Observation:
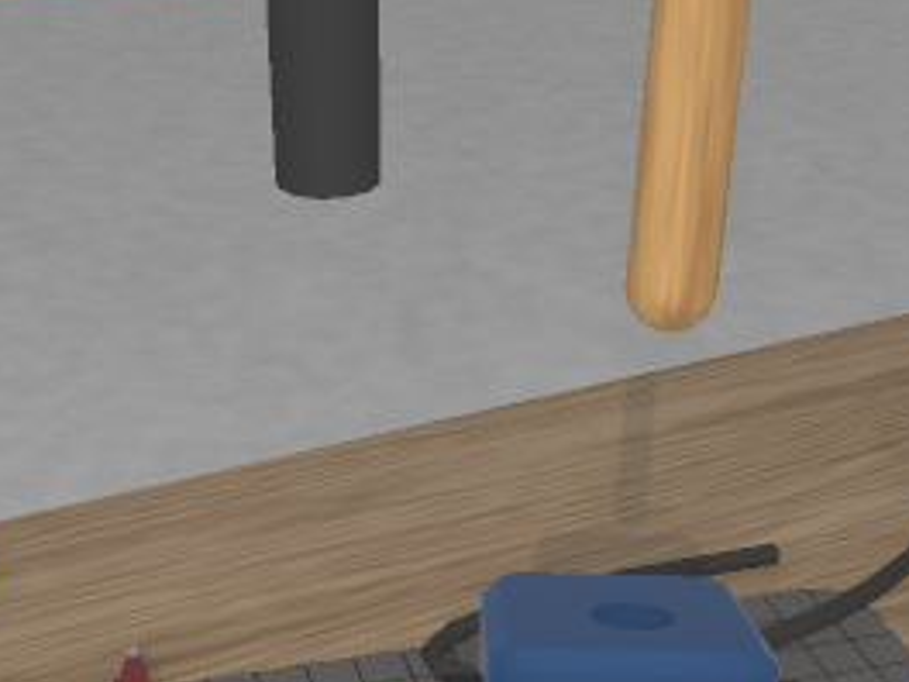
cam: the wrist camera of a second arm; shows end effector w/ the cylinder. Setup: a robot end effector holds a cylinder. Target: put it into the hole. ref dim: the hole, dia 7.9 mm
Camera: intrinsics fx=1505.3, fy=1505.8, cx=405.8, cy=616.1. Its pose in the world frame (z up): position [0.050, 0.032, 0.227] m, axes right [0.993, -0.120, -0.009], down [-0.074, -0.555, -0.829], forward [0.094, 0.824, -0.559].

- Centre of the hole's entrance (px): (632, 616)
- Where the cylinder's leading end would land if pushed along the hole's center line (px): (645, 619)
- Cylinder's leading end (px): (666, 331)
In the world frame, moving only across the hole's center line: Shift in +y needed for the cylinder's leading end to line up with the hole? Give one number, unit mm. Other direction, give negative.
1.0
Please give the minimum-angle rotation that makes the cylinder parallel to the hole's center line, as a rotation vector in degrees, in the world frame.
[3, -3, 1]
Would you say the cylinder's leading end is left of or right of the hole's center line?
Right
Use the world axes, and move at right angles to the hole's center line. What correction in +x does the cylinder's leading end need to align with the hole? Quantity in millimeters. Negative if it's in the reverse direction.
-0.9
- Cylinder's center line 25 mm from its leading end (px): (700, 7)
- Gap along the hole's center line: 24.9 mm
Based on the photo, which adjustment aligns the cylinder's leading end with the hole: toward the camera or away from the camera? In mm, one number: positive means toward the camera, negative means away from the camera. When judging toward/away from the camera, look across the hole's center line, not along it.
-0.7
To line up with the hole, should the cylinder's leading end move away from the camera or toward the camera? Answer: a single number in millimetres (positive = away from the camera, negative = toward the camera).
0.7
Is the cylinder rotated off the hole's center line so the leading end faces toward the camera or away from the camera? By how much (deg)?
Toward, 3°
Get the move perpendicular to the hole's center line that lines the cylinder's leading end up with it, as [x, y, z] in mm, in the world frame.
[-0.9, 1.0, -0.2]
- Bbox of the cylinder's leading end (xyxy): [645, 329, 687, 333]
